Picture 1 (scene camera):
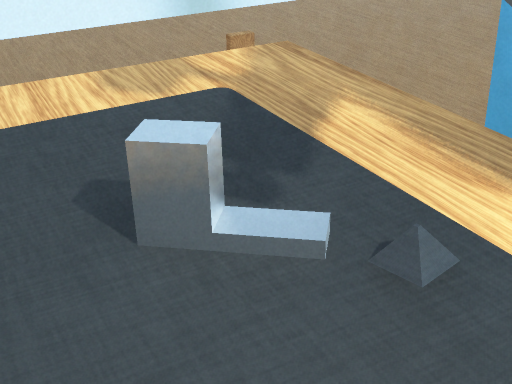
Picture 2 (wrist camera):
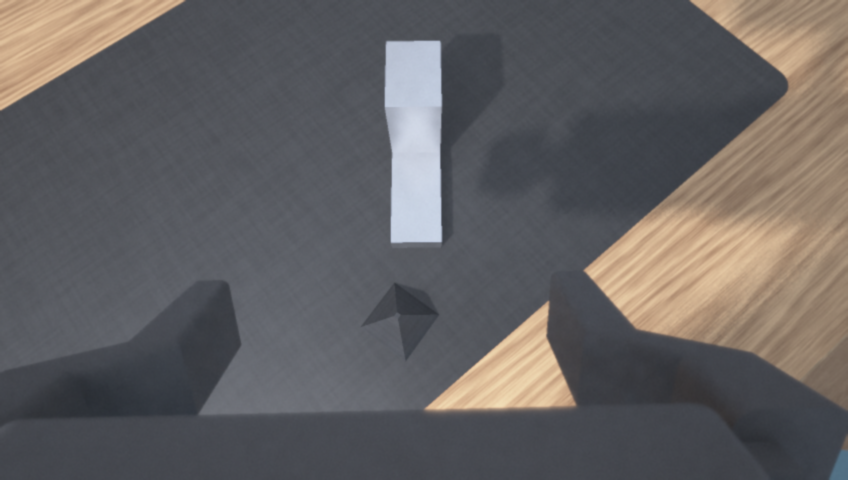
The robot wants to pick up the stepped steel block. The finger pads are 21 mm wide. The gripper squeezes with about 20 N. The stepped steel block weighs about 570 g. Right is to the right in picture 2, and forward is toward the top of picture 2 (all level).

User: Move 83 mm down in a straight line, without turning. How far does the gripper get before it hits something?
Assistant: All the way
